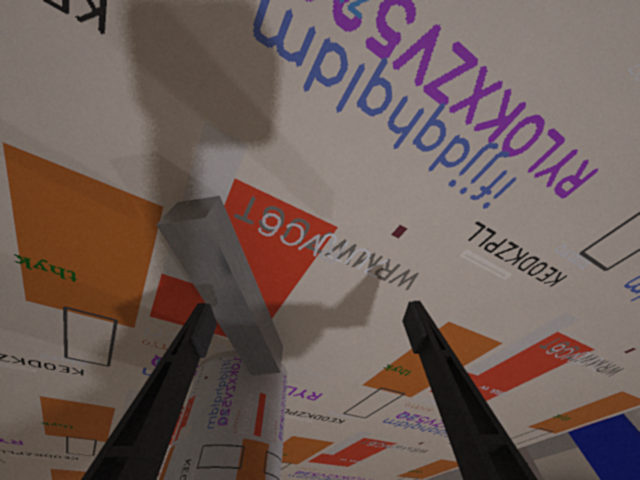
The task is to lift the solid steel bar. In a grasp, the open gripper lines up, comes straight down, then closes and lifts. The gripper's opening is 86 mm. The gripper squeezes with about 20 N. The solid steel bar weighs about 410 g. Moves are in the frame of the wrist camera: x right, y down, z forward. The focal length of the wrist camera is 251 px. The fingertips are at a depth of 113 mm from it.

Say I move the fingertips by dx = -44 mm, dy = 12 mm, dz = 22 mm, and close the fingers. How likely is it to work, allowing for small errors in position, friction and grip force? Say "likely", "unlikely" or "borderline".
unlikely

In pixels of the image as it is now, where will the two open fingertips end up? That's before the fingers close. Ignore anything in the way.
[149, 324] and [311, 322]
